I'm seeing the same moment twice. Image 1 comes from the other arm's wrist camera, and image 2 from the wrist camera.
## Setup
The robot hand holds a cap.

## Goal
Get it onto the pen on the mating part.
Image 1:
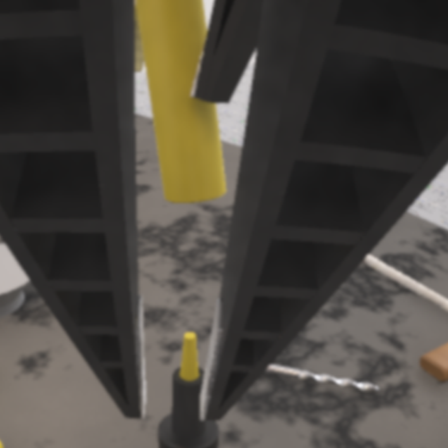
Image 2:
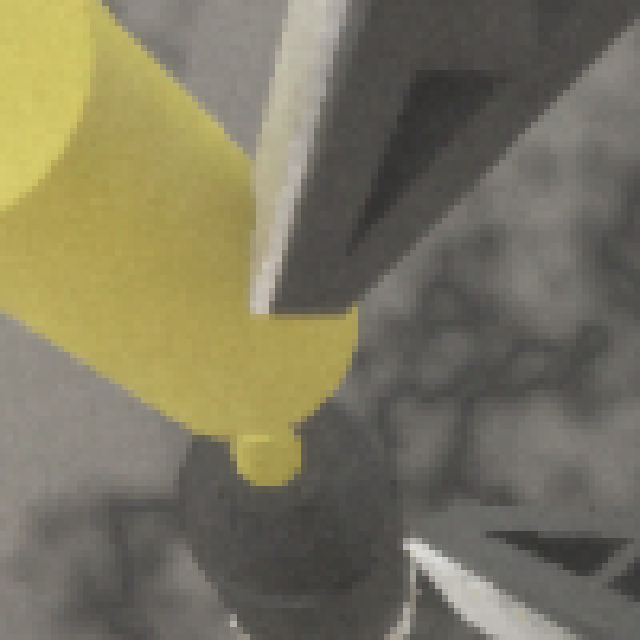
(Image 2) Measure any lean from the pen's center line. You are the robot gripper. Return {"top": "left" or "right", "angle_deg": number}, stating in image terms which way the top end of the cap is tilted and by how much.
{"top": "left", "angle_deg": 10}
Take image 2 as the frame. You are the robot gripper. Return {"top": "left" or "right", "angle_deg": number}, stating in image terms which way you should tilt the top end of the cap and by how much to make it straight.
{"top": "right", "angle_deg": 10}
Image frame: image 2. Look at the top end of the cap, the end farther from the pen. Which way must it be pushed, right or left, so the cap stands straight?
Right
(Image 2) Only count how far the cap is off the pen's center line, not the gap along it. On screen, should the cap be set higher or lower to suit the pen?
higher
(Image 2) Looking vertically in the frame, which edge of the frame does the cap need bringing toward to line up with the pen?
The top edge
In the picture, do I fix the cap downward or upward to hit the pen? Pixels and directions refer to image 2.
Fix it upward in the picture.
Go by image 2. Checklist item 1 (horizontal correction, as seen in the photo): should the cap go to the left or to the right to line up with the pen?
Left
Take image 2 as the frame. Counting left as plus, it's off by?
-1.8 mm
